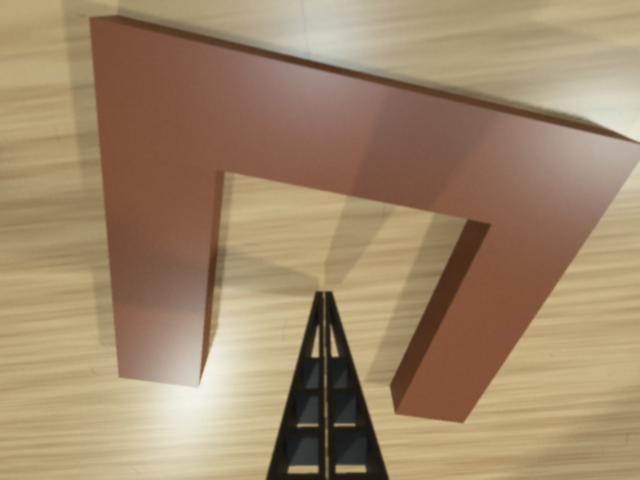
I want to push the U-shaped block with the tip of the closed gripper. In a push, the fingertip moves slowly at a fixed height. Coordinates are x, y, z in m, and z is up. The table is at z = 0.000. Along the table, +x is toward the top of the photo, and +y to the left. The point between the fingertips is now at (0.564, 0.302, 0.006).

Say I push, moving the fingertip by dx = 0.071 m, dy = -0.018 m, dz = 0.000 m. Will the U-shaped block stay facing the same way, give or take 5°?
Yes

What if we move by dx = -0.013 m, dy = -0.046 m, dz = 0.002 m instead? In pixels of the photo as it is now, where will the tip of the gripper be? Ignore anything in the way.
(454, 332)
